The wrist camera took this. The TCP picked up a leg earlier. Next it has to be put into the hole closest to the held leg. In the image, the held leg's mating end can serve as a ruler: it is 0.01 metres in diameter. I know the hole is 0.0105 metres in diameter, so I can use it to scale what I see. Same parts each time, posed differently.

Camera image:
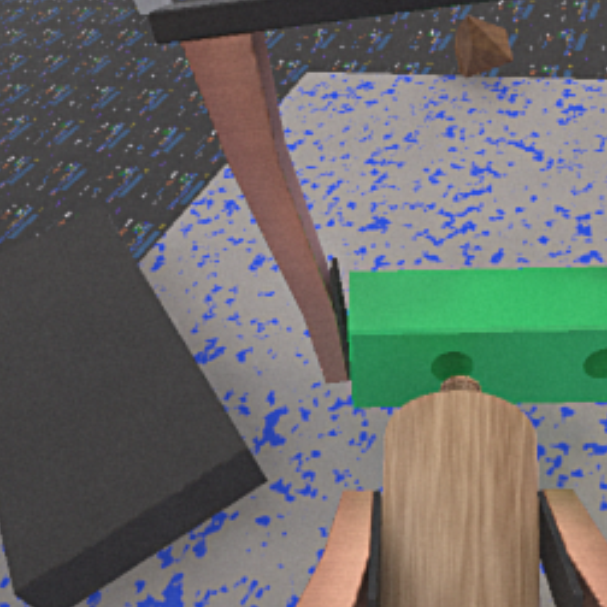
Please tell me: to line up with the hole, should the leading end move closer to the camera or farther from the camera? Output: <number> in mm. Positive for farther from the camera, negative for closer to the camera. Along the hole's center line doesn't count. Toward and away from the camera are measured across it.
-0.8

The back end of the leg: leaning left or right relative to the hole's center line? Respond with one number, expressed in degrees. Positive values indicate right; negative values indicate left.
-6

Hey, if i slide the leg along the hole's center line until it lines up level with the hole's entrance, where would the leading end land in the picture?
(457, 368)

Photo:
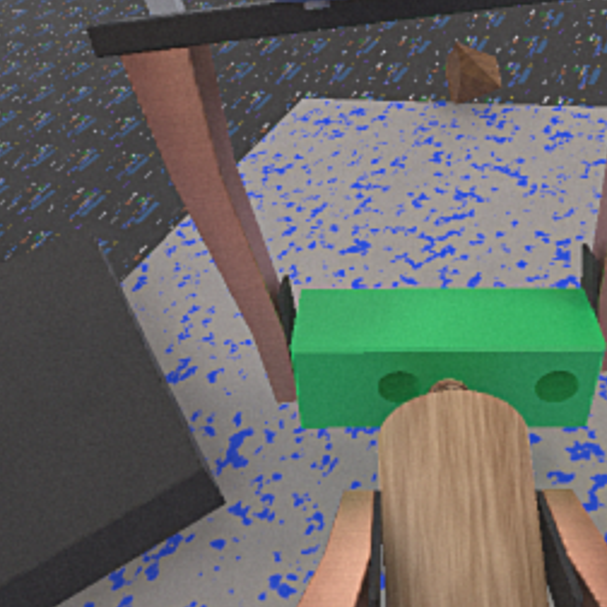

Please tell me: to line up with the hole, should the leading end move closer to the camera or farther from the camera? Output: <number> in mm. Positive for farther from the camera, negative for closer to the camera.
-1.8

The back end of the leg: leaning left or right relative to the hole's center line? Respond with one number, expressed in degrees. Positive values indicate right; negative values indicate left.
0

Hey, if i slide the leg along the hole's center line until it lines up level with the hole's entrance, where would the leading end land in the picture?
(448, 391)

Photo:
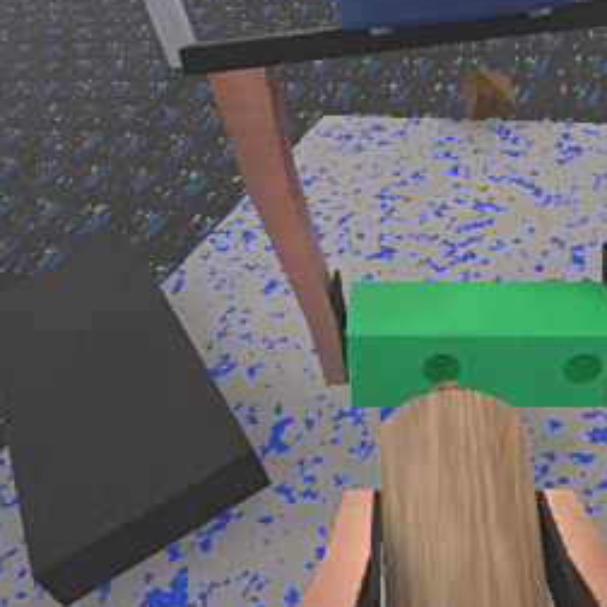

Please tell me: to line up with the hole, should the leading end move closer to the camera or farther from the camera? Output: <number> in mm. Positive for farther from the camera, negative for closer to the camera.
+6.8

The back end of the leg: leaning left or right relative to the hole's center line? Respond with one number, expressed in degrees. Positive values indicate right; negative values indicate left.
0

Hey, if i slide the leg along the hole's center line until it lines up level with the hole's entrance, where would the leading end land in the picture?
(444, 349)

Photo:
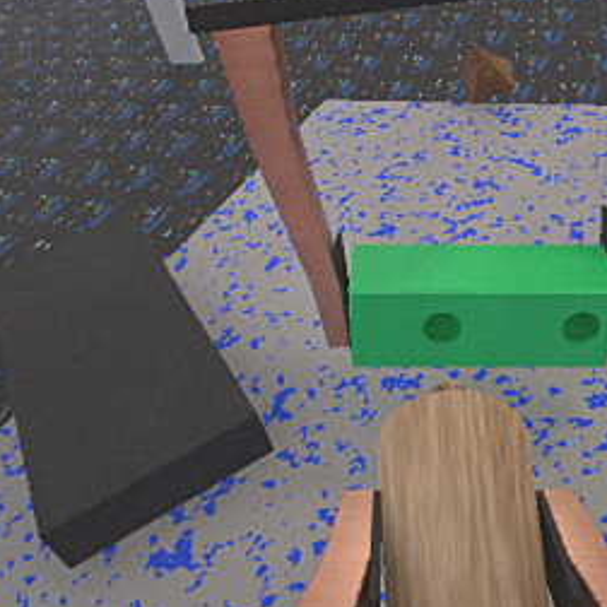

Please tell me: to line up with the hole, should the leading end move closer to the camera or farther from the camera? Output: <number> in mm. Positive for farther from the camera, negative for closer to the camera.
0.0

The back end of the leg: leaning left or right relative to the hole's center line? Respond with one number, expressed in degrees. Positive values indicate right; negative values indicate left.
0

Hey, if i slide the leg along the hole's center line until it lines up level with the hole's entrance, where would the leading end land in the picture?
(442, 328)

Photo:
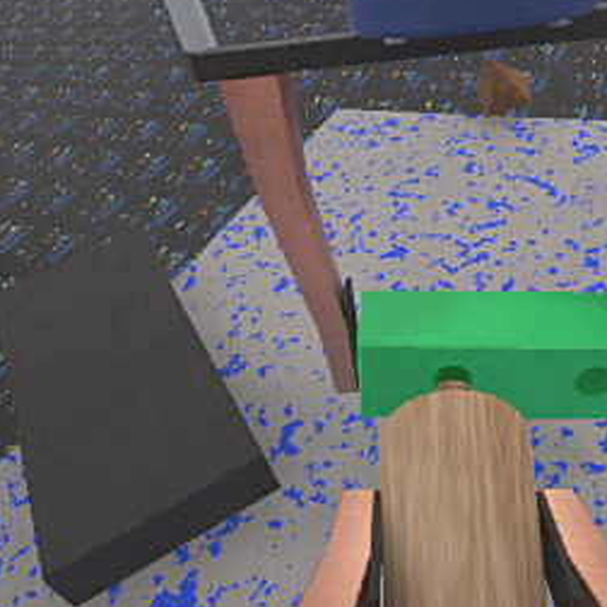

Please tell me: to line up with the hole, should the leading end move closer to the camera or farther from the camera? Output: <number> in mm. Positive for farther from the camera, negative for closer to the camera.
+8.6

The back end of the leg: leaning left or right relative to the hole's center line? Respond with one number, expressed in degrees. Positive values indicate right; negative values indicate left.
0

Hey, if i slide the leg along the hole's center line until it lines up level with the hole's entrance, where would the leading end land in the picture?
(449, 356)

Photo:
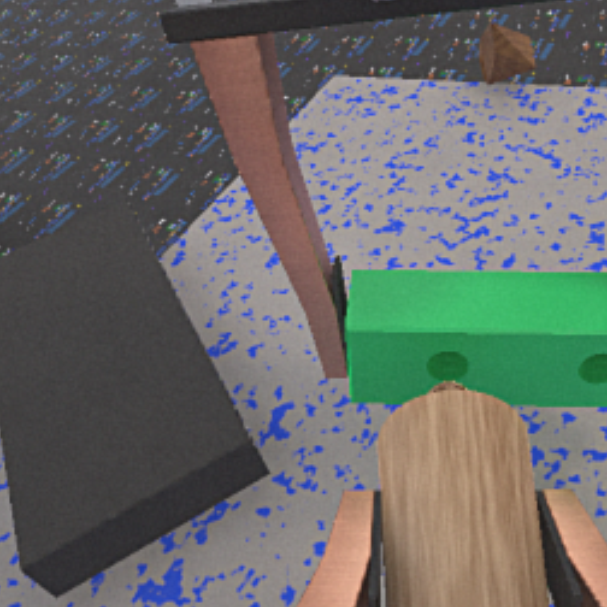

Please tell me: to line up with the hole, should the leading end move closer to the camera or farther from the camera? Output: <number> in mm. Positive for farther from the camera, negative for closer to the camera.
-1.4

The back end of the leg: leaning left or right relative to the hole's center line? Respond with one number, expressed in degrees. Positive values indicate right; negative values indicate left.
+2

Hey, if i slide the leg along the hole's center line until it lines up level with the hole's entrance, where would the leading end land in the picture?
(447, 370)

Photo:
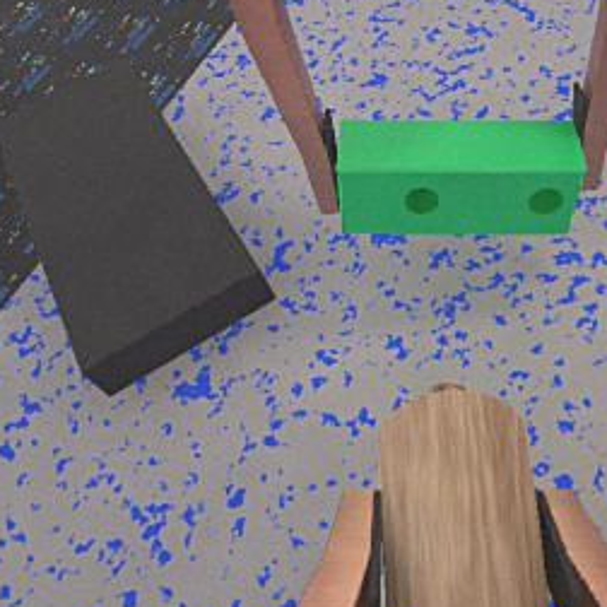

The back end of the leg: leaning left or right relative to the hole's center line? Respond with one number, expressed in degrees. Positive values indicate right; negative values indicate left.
+1

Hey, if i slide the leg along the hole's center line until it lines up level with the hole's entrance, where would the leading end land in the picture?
(438, 200)

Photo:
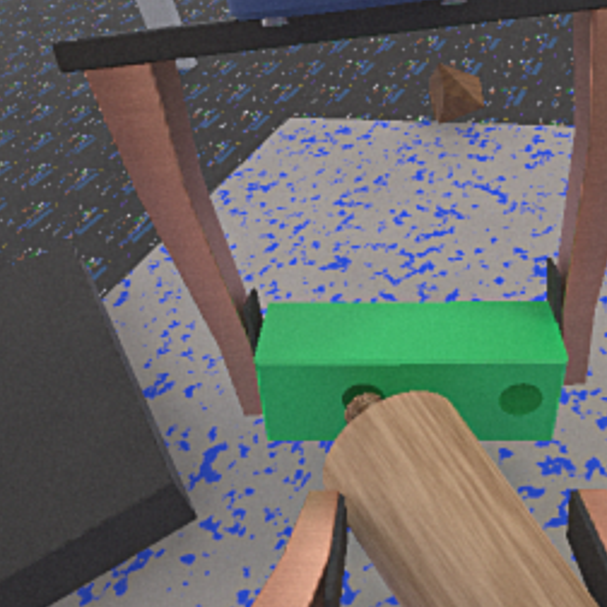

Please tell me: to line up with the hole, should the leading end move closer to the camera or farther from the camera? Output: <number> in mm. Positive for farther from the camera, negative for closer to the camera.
-0.1

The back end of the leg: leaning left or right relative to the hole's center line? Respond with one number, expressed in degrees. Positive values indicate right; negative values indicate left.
+27

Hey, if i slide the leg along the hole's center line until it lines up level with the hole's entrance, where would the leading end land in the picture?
(363, 400)
